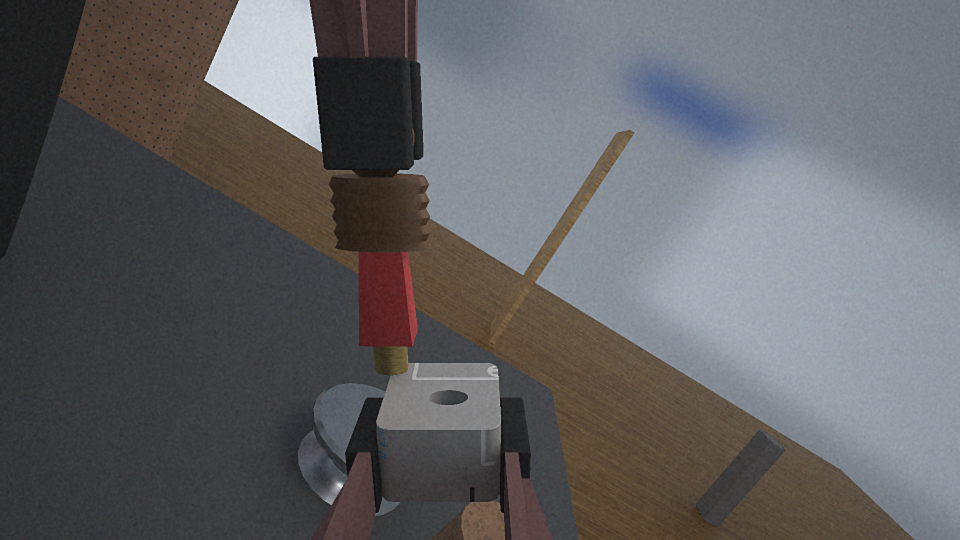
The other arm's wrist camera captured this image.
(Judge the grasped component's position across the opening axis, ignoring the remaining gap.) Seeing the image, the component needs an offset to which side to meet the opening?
The right
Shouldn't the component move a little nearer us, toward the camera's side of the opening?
Yes
